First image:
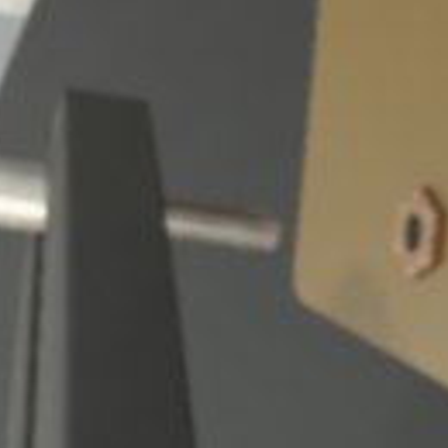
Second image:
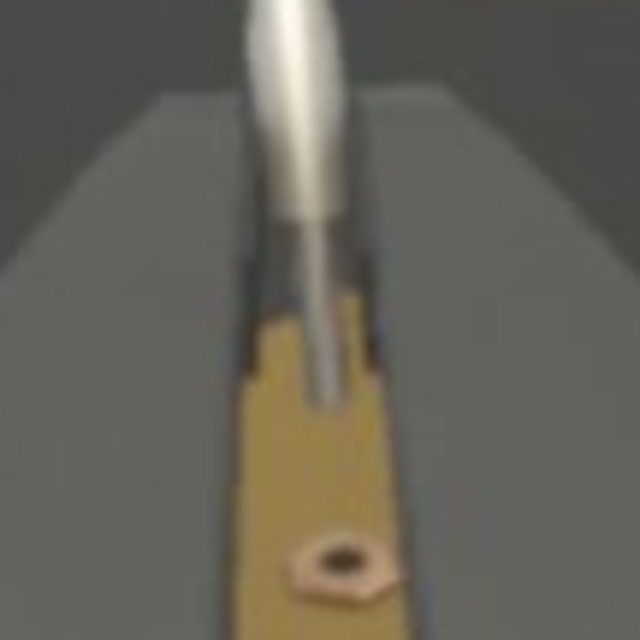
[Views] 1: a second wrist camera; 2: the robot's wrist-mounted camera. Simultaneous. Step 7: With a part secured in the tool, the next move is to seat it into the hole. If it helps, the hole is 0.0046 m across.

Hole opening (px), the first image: (413, 232)
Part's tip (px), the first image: (279, 232)
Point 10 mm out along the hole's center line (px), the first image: (335, 229)
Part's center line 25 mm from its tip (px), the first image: (55, 199)
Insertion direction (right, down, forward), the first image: [0.97, 0.08, 0.24]
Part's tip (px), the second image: (330, 408)
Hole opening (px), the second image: (343, 561)
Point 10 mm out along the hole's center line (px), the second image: (340, 470)
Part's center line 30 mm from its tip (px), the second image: (295, 66)
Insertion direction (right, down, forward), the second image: [0.03, 0.93, 0.36]
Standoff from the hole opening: 16.6 mm
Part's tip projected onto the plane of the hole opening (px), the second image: (335, 562)
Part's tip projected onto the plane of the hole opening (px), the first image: (411, 237)

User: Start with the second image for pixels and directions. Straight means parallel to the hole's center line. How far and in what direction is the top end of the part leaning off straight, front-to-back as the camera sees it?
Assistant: 10° away from the camera

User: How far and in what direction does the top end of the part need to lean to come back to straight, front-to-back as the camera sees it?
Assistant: 10° toward the camera

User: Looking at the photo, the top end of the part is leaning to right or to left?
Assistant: left

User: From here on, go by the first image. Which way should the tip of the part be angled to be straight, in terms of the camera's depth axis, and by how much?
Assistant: Away from the camera, 10°
